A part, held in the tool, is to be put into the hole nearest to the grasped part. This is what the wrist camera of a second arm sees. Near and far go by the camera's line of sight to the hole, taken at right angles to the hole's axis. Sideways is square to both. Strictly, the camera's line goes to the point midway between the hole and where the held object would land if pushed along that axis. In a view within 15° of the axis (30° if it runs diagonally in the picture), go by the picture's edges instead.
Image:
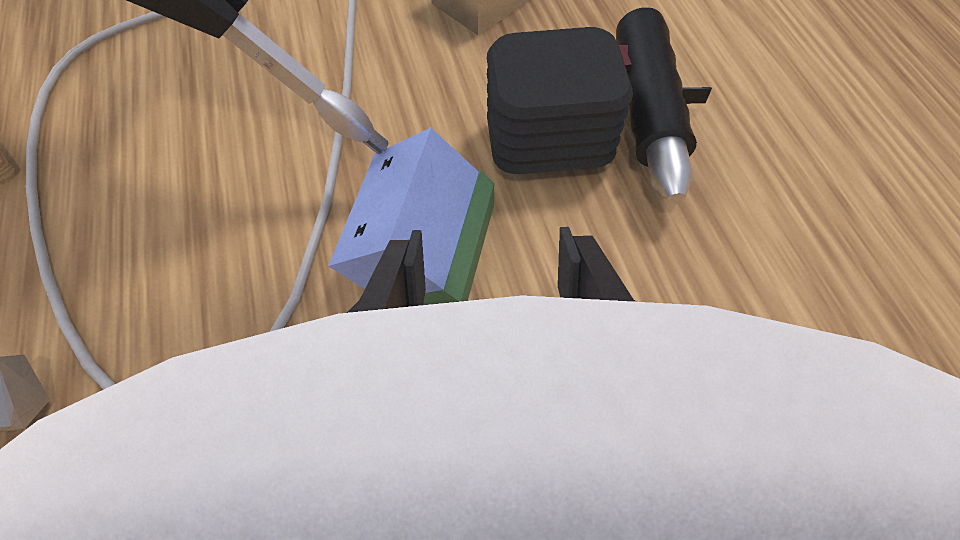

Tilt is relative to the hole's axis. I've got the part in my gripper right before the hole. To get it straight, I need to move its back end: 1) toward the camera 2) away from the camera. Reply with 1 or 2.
1
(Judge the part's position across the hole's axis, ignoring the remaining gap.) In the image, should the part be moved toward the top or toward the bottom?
Bottom
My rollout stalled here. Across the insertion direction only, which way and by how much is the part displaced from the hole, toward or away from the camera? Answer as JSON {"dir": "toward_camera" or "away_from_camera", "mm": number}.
{"dir": "away_from_camera", "mm": 5.9}
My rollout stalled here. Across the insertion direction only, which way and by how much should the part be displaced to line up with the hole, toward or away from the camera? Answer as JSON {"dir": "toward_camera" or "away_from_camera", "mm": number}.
{"dir": "toward_camera", "mm": 5.9}
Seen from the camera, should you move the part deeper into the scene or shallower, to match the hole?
Shallower
